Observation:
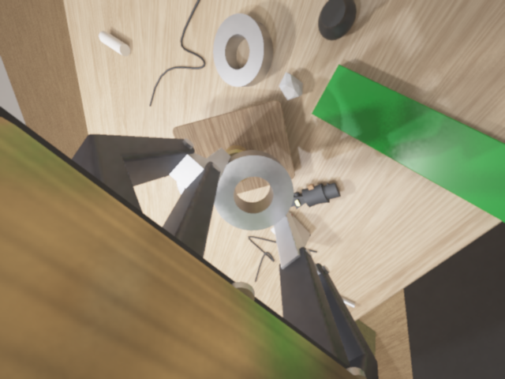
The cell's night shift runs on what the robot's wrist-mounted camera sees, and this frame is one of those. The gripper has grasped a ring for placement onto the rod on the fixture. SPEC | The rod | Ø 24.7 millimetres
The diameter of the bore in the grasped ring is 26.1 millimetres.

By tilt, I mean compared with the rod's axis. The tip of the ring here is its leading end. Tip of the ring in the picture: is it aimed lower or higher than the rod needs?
higher
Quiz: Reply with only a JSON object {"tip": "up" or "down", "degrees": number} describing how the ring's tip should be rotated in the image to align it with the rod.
{"tip": "down", "degrees": 4}
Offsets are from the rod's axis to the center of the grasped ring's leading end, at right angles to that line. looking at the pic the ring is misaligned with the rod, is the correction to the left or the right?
to the left
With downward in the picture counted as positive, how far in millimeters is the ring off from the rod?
+13.9 mm
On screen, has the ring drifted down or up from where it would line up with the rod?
Down
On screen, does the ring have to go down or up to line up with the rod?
Up
